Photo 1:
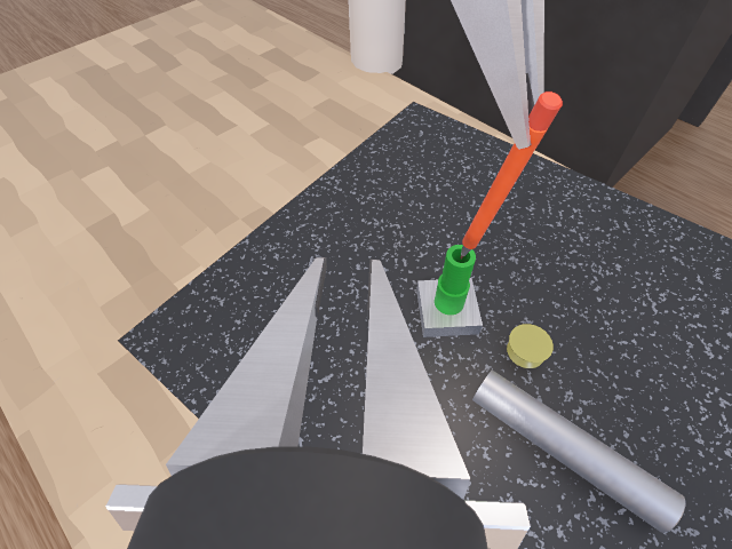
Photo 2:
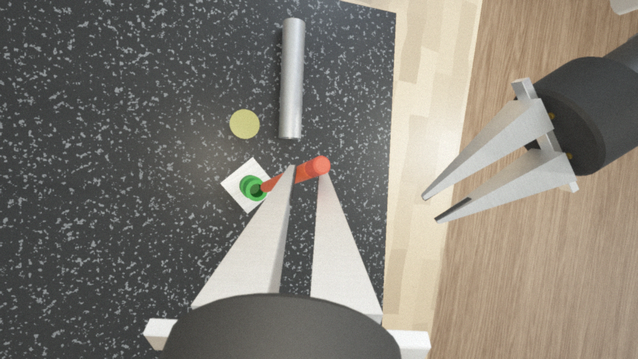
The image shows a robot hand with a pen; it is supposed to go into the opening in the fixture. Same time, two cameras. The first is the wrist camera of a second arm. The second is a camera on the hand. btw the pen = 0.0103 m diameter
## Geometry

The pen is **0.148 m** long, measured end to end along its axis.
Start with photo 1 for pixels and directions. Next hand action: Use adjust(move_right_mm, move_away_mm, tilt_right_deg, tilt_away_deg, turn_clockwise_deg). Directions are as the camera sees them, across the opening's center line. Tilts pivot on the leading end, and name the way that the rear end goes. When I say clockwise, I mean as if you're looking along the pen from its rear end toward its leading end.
adjust(-0.3, 3.6, -8, 8, 0)
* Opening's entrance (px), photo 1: (461, 255)
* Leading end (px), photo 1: (460, 258)
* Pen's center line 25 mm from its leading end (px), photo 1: (470, 241)
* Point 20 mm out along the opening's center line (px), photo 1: (465, 237)
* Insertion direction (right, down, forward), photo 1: [0.01, 0.58, 0.81]
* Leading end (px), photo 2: (260, 189)
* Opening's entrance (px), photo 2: (256, 190)
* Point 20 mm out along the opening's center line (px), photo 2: (259, 192)
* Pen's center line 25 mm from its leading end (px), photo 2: (266, 186)
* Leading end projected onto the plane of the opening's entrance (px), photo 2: (260, 189)
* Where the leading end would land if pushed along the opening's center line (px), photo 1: (460, 259)
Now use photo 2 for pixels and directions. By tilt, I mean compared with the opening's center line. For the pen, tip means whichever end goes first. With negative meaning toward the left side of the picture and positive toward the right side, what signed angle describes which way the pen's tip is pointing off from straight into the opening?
-5.5°
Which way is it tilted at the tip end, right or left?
left
